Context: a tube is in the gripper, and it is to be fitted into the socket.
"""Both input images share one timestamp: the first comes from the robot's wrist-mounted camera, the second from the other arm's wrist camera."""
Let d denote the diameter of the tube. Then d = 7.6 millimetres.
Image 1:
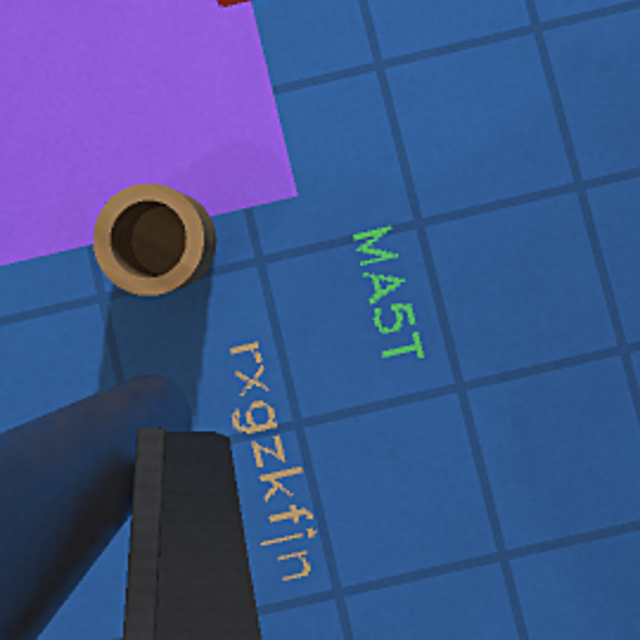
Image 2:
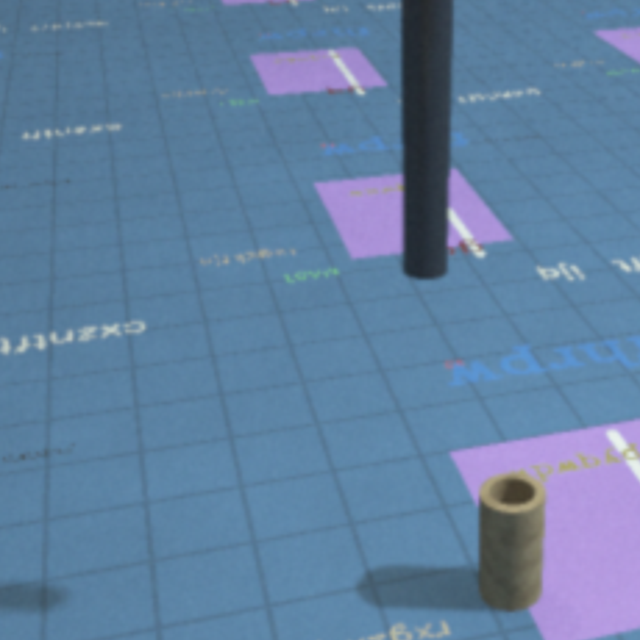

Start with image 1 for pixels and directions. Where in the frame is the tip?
(148, 419)
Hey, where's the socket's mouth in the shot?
(148, 239)
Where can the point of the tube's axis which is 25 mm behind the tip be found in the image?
(120, 440)
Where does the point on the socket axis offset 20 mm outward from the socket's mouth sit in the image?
(129, 237)
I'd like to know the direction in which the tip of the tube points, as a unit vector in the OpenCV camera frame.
[0.06, 0.19, 0.98]
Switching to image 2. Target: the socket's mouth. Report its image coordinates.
(512, 491)
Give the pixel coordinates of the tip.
(424, 269)
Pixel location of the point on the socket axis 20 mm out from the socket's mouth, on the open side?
(514, 405)
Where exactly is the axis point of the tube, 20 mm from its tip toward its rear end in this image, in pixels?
(426, 151)
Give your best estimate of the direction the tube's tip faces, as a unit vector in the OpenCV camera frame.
[-0.05, 0.81, 0.59]
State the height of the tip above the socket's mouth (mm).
50.2 mm
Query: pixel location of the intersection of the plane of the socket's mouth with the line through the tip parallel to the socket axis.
(432, 510)
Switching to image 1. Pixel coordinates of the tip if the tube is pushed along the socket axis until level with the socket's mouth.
(191, 375)
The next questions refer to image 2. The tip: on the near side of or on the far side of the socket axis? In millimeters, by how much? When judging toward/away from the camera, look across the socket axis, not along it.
near side, 6.1 mm
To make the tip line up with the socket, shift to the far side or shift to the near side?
far side
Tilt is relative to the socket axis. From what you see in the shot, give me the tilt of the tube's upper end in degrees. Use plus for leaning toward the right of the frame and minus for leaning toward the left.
2°
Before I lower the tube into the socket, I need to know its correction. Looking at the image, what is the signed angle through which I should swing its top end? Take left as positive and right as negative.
2°
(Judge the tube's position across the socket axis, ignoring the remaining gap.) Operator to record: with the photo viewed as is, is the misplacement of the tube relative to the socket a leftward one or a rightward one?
Leftward
